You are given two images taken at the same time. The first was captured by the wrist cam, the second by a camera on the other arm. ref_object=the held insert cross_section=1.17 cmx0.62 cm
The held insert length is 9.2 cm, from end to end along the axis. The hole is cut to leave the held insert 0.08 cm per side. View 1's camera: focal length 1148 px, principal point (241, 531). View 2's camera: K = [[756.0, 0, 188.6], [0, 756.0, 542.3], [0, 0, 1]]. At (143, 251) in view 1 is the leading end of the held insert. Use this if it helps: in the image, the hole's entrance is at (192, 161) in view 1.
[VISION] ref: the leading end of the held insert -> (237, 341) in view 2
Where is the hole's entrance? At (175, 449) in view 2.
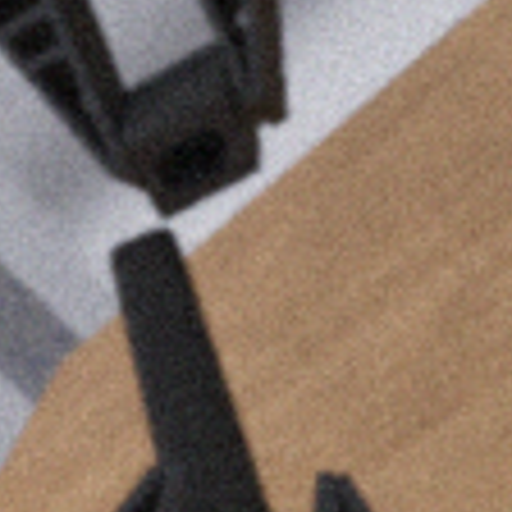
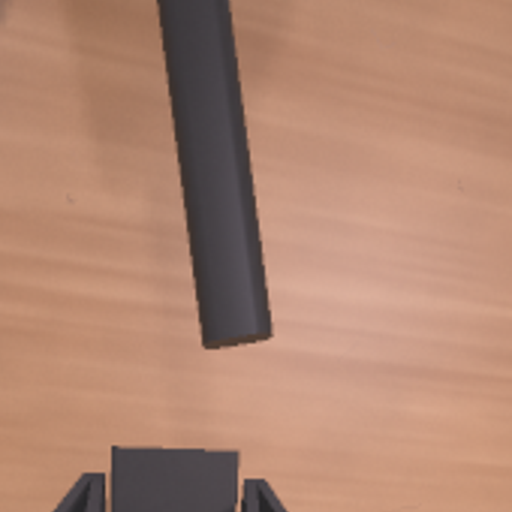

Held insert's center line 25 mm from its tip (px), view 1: (167, 334)
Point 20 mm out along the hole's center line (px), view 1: (189, 216)
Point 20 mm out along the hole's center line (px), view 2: (179, 323)
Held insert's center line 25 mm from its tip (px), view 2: (217, 188)
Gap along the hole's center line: 18 mm
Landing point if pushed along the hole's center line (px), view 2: (233, 451)
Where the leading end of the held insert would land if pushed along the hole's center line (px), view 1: (149, 200)
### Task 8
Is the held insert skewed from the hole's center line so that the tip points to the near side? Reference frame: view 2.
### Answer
Yes
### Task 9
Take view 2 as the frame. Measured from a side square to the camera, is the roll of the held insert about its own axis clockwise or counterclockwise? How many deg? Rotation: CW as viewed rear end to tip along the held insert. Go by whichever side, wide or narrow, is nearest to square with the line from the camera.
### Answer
3° clockwise
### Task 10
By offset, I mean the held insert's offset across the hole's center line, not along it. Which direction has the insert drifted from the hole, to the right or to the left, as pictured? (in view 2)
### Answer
It has drifted to the right.
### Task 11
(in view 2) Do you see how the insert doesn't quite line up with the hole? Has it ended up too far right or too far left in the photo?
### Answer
It's ended up too far right.
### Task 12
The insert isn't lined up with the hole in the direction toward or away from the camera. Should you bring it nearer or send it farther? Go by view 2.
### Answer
Nearer
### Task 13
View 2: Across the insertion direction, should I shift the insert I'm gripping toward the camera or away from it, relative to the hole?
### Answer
I should shift it toward the camera.
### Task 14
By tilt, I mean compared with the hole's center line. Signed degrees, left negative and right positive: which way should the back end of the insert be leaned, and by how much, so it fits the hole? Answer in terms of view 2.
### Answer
+10°
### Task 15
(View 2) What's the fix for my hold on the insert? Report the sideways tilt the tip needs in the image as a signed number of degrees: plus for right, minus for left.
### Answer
-10°
